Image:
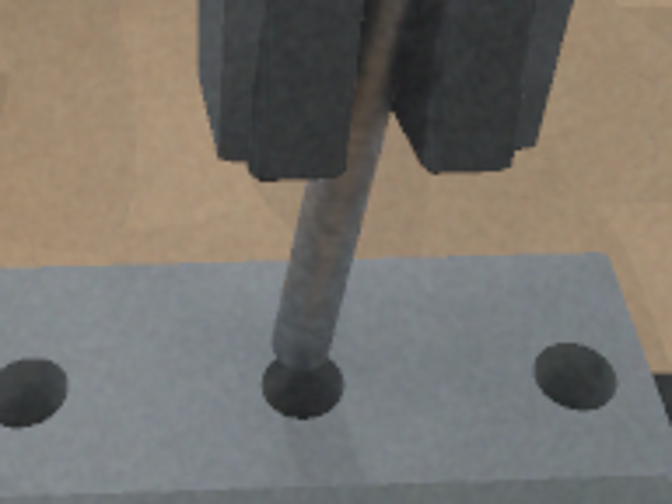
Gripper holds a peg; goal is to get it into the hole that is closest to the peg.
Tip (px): (300, 344)
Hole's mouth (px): (302, 383)
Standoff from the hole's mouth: 1.5 mm
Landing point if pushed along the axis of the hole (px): (300, 359)
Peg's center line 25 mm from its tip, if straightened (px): (301, 57)
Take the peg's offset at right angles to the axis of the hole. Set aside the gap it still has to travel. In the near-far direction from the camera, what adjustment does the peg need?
Move it nearer the camera.
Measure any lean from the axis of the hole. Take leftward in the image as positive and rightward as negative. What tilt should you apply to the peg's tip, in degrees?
-9°
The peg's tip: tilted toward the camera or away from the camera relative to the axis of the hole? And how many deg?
Away, 4°
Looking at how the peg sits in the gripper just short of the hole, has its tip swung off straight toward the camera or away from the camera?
Its tip has swung 4° away from the camera.
